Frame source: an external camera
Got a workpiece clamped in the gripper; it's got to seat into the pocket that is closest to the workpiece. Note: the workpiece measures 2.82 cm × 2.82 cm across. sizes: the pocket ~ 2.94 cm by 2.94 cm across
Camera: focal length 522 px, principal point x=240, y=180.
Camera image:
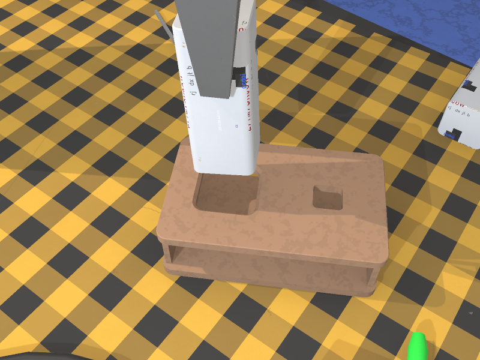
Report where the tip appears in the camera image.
x=227, y=154

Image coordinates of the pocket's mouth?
x=228, y=186

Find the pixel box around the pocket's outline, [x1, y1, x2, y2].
[193, 162, 260, 213]

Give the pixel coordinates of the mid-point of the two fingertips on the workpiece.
x=221, y=66

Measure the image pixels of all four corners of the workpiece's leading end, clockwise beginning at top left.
x=204, y=134, x=259, y=137, x=253, y=176, x=193, y=172

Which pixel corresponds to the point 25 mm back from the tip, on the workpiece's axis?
x=224, y=111

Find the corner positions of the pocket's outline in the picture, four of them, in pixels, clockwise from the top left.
x=204, y=162, x=260, y=167, x=254, y=213, x=193, y=207

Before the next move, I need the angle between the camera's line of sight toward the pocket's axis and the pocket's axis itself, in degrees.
39°

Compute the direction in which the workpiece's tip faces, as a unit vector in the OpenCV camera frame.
[0.05, 0.71, 0.70]

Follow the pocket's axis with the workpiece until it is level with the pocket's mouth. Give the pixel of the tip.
x=228, y=185

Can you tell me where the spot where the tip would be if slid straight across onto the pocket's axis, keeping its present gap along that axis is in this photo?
x=227, y=155

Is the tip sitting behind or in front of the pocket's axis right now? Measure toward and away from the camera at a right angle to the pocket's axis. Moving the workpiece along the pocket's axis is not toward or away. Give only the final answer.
behind

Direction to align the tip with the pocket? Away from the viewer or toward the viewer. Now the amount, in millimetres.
toward, 1 mm

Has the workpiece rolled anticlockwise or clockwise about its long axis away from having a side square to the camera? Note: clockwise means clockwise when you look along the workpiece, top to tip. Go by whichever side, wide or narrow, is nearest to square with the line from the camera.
clockwise

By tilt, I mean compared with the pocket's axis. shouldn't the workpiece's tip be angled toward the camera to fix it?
no

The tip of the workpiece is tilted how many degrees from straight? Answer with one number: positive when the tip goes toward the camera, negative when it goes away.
+6°

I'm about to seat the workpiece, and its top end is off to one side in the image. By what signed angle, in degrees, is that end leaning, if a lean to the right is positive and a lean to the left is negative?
-3°
